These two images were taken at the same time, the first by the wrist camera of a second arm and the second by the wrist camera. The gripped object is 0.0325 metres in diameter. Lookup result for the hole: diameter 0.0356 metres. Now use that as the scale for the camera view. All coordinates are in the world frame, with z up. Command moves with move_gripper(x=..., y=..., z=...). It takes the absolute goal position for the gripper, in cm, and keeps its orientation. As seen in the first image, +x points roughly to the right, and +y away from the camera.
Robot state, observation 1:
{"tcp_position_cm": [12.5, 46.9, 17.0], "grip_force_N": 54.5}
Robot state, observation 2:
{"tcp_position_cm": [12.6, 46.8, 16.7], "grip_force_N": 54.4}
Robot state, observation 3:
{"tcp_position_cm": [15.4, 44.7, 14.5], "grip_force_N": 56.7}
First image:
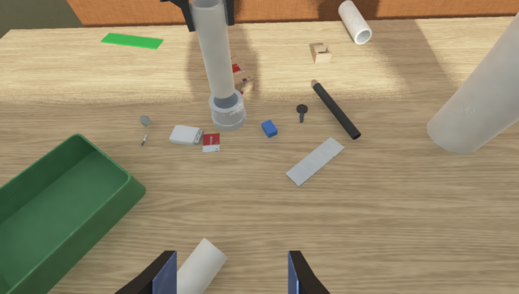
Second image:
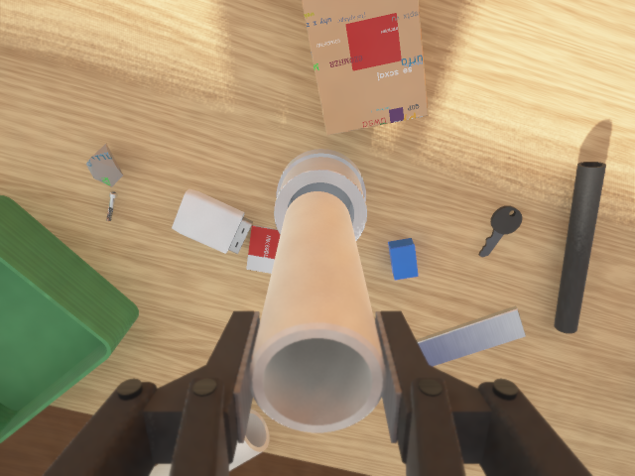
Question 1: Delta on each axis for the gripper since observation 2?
[2.8, -2.1, -2.2]
